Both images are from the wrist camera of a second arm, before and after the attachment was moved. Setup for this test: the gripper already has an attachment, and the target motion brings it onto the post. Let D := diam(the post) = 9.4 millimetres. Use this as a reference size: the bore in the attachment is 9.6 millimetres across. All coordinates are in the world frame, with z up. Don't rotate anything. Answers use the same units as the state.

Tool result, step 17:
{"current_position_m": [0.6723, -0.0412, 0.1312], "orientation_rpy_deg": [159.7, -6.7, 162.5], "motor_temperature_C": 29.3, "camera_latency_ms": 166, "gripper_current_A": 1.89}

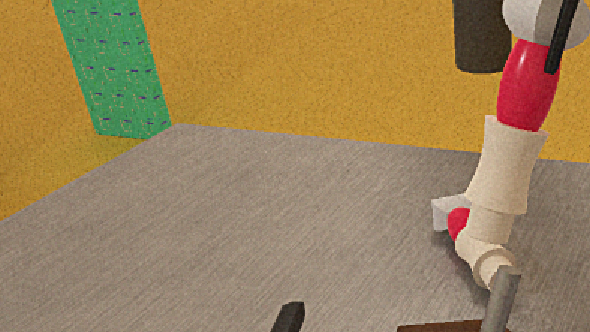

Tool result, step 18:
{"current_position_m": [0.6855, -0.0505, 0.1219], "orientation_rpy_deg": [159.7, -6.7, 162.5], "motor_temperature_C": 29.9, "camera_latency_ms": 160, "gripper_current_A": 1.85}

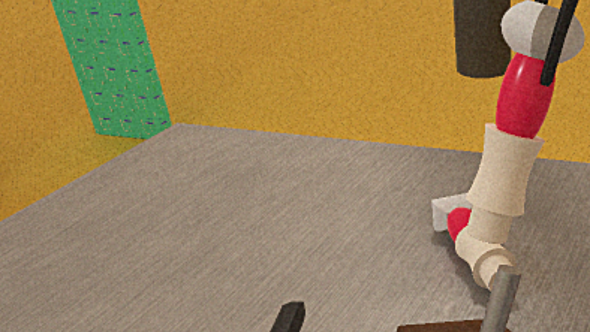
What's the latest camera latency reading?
160 ms

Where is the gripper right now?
[0.6855, -0.0505, 0.1219]
